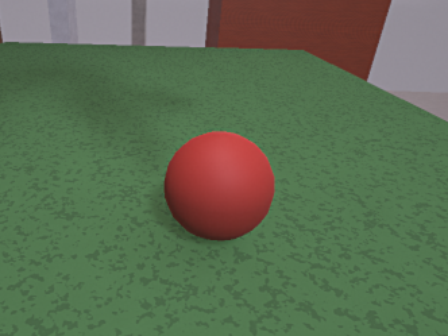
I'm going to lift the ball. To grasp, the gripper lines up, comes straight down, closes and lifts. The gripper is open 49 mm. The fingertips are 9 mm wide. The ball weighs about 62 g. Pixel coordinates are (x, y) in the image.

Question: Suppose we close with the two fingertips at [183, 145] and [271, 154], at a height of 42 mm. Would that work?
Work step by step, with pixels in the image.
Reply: Way in: clear.
The fingers overlap it by 11 mm from their tips.
They meet a corner or a slope.
That's too steep for friction to hold.
Answer: No.
